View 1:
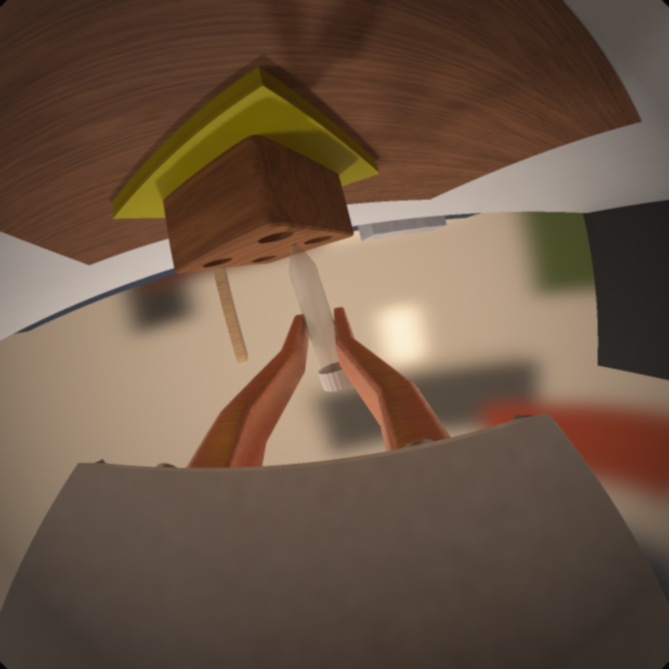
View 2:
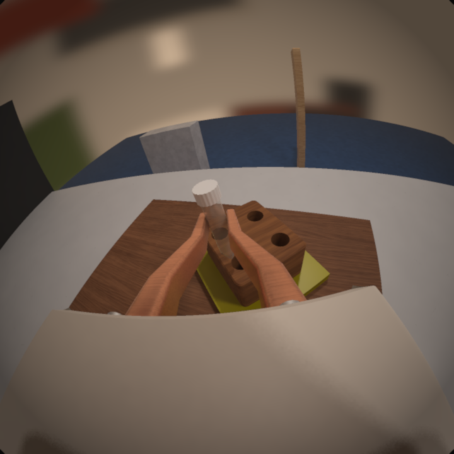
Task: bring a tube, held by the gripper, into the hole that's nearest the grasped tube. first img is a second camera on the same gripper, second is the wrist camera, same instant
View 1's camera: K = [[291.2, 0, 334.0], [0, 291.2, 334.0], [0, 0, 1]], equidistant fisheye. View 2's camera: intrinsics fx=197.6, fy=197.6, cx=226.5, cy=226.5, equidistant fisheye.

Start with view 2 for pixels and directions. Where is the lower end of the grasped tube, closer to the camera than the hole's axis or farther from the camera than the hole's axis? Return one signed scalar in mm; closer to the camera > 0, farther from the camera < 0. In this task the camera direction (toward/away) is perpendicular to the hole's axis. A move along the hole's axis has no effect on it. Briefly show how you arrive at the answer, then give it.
View 2: tip at [231, 257], hole at [241, 261]
View 1: tip at [294, 244], hole at [275, 237]
Let g be the gap along the axis, d the offset away from view 2's camera, and s the offset to the right in view 2
s ≈ -6.3 mm
In view 2 it looks 4.1 mm out along the axis: 0.6 g + 0.8 d + 0.03 s = 4.1
In view 1 it looks 4.4 mm out along the axis: 0.98 g + 0.2 d + 0.05 s = 4.4
Solving: g = 4.4 mm, d = 2.1 mm
Answer: -2.1
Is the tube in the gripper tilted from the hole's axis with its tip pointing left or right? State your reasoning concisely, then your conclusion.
Tip at [231, 257]
50 mm back along its center line: [210, 201]
If it were straight, that would be at [216, 200]
The difference has a component of 6.6 px left
At about 1.86 px/mm, that's 6.6 / 1.86 = 3.5 mm
Its tail end leans asin(3.5 / 50) = 4° that way, so its tip points right
Answer: Right
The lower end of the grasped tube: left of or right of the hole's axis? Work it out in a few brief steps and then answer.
Tip at [231, 257], hole at [241, 261]
Gap along the axis ≈ 4.4 mm
Pushed straight in, it lands at [232, 261]
Its miss has a component of 8.7 px left
Scale that way ≈ 1.39 px/mm
Offset = 8.7 / 1.39 = 6.3 mm
Answer: Left
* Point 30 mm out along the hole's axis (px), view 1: [293, 311]
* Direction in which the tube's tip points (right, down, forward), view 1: [-0.30, -0.94, -0.16]
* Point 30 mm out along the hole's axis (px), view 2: [235, 232]
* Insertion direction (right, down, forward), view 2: [0.17, 0.72, 0.67]
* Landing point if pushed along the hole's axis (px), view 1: [292, 233]
